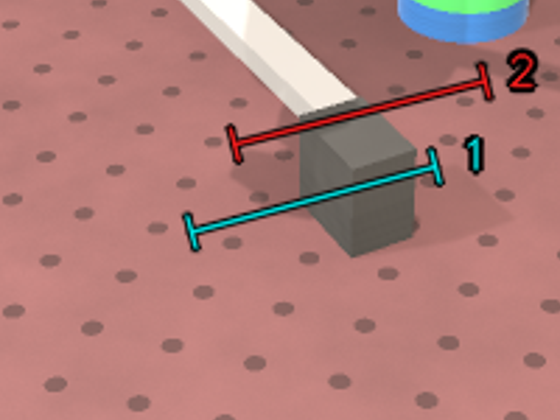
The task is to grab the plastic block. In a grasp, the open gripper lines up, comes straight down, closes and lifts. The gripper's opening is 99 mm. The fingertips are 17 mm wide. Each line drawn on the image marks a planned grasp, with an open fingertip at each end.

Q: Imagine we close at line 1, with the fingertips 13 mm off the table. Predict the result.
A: It's held firmly, and lifts cleanly.
